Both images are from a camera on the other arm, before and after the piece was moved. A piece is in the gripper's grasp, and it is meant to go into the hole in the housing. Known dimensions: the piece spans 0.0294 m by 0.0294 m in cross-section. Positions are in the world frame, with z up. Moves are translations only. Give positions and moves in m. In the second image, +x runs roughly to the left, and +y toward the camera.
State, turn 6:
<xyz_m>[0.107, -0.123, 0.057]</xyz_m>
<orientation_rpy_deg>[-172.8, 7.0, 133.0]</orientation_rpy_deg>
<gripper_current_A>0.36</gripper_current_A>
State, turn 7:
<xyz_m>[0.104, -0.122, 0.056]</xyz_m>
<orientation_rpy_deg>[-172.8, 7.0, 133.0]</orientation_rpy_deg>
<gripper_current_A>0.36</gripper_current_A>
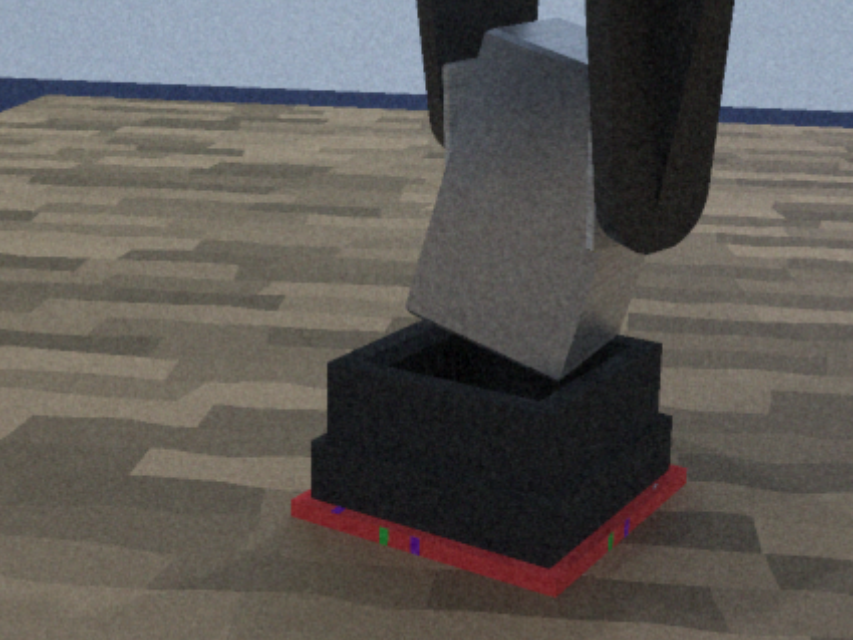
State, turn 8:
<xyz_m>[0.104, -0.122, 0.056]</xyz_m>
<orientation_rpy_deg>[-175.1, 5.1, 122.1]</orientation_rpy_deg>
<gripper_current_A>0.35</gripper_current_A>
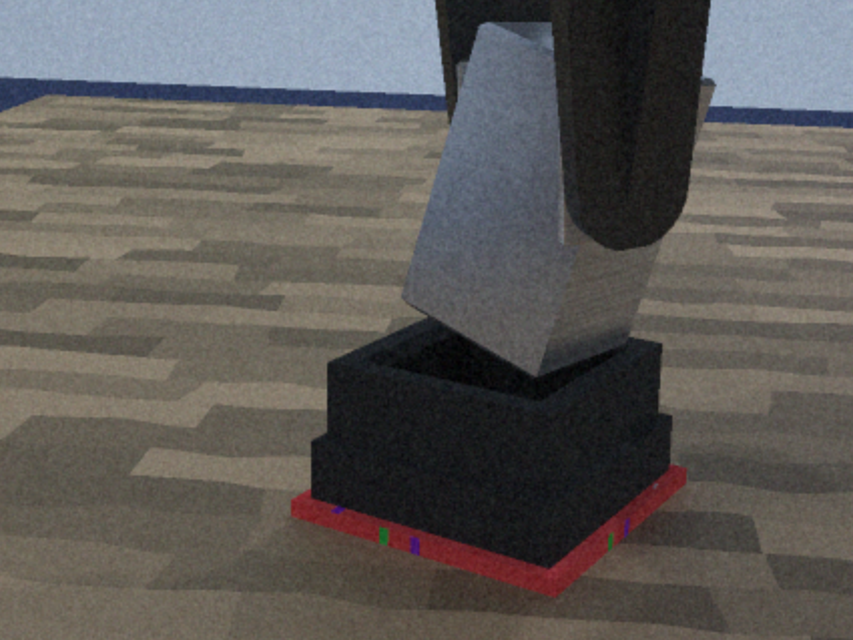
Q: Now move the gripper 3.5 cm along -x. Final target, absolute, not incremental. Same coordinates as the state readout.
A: [0.069, -0.122, 0.056]
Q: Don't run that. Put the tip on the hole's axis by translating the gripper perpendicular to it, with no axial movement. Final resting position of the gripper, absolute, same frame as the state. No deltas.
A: [0.106, -0.121, 0.056]
